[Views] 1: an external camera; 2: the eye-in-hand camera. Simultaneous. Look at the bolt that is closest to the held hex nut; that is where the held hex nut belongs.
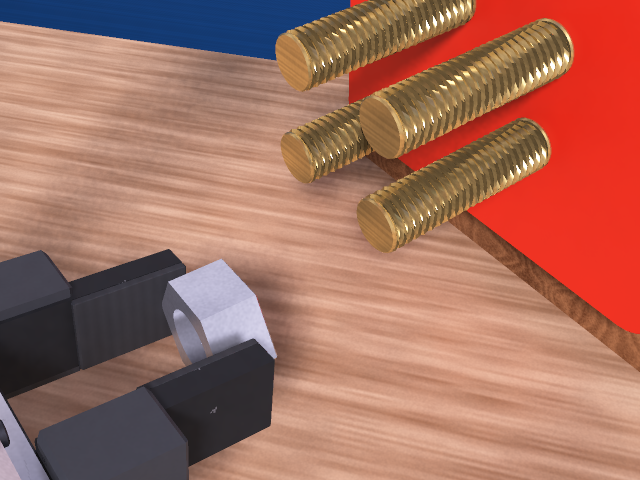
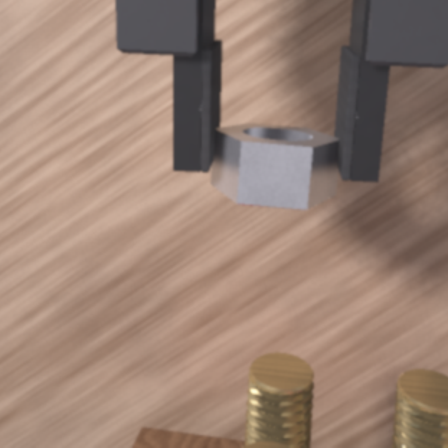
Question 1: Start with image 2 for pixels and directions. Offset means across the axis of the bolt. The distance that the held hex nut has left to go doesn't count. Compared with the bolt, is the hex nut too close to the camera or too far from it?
Too far

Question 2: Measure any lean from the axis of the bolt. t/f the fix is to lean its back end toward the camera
false

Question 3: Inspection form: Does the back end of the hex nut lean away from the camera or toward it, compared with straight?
The back end leans 2.7° toward the camera.

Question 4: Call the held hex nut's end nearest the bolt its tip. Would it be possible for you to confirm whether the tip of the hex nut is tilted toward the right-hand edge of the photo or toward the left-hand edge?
It is tilted toward the left-hand edge.

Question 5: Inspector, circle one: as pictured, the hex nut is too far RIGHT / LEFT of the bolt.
Left

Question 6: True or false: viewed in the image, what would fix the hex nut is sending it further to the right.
True
